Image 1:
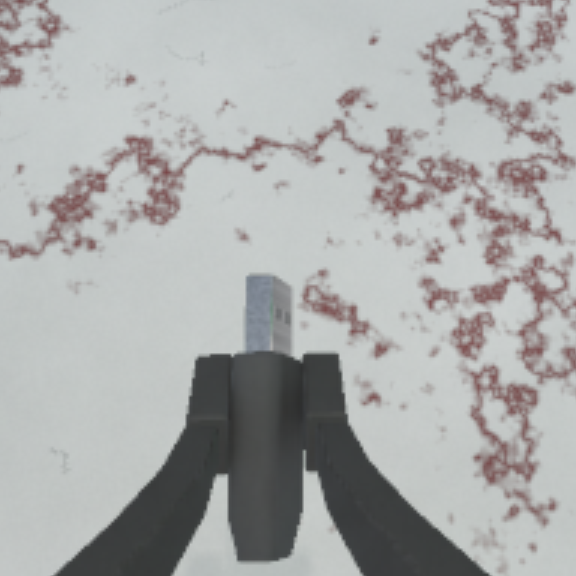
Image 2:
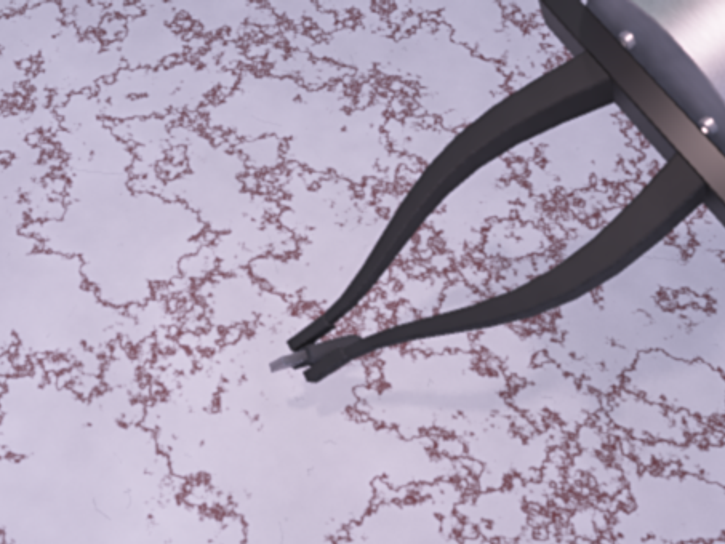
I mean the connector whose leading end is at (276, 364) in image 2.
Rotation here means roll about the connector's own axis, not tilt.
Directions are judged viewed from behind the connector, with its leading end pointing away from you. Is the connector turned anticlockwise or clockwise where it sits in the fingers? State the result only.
Anticlockwise

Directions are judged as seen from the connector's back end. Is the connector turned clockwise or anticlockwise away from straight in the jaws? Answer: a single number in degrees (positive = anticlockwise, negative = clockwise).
17

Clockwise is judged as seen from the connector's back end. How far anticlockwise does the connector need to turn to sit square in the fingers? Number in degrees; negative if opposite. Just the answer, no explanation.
-17

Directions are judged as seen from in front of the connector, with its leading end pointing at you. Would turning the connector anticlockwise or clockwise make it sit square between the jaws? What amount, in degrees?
17° anticlockwise
